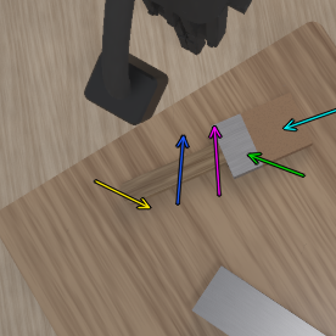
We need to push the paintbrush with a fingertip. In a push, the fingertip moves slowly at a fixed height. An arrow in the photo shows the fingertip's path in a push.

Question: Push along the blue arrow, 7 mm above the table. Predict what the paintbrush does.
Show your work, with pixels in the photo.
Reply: The push goes from [177, 203] to [183, 136].
In the photo, it goes mostly up.
The center of mass is at [229, 150].
The push's line passes left of the center of mass.
Pushing up, left of the center of mass, turns it clockwise.
Answer: It slides, and turns clockwise by about 30° (seen from above).
